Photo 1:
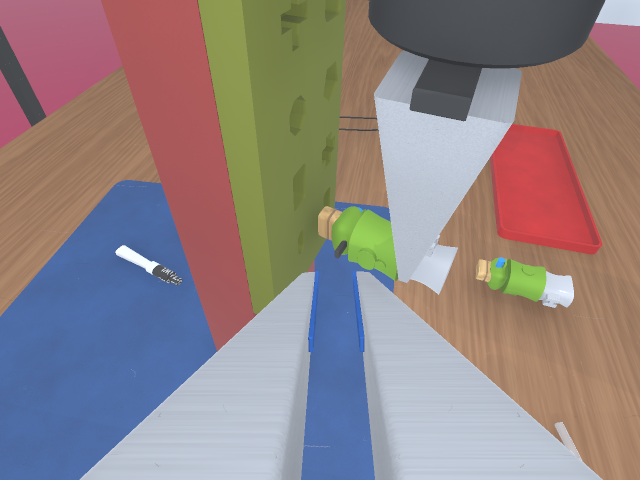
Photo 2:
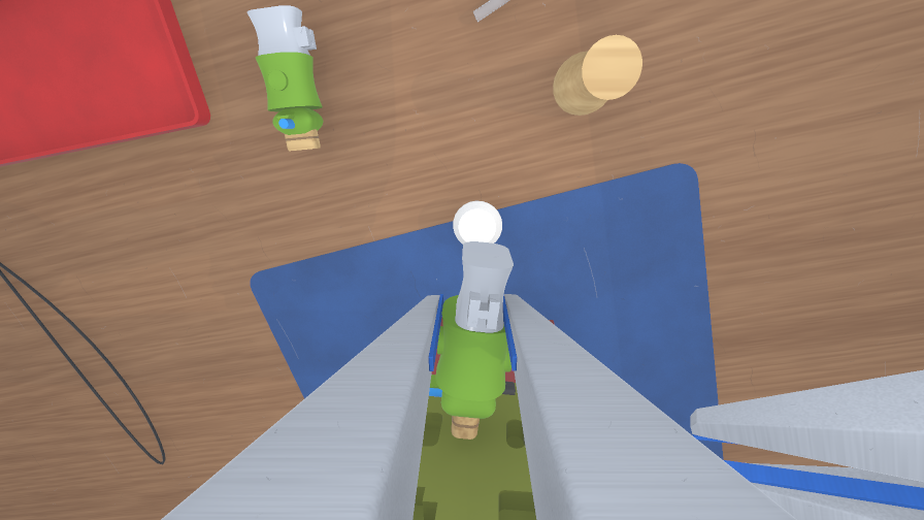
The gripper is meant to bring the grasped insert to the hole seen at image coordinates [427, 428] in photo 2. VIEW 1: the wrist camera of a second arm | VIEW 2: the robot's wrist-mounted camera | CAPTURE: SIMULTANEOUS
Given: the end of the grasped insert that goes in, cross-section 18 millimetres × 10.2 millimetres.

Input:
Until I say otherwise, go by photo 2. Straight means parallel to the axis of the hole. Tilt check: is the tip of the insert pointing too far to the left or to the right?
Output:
left
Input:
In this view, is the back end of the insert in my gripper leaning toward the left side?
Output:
No
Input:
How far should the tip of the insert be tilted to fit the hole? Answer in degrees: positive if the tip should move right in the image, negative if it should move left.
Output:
+7°
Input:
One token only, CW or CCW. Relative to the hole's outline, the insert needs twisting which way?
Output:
CW
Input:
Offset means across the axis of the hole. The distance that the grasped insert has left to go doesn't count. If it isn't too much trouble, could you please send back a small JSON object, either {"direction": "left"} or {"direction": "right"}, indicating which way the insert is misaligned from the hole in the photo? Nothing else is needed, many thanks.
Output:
{"direction": "right"}
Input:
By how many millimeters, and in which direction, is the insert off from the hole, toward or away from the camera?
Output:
2 mm toward the camera
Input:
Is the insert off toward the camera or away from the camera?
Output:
toward the camera
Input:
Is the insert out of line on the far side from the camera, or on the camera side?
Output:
On the camera side, 2 mm.
